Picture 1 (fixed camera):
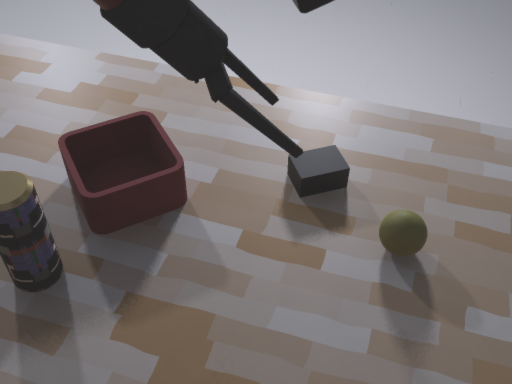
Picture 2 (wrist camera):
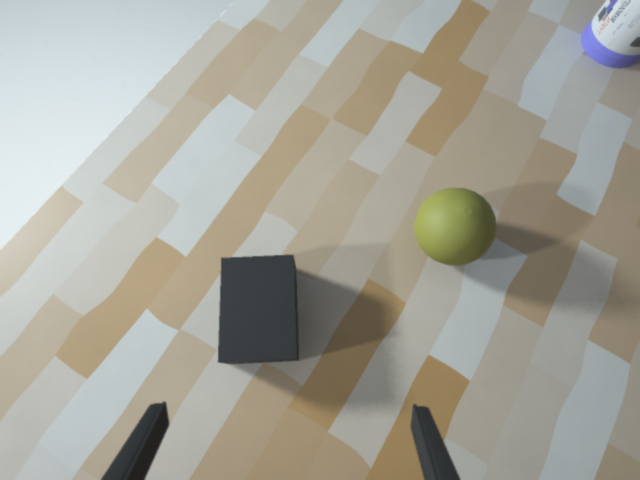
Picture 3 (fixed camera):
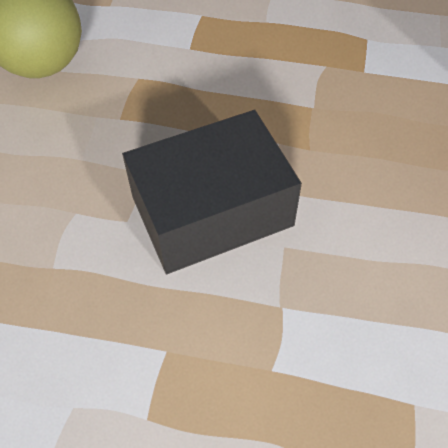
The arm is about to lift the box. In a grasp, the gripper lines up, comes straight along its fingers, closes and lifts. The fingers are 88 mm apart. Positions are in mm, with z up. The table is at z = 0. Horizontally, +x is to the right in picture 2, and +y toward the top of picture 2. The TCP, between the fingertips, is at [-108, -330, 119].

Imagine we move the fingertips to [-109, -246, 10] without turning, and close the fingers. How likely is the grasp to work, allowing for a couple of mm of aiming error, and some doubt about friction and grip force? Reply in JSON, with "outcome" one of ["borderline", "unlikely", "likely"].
{"outcome": "unlikely"}
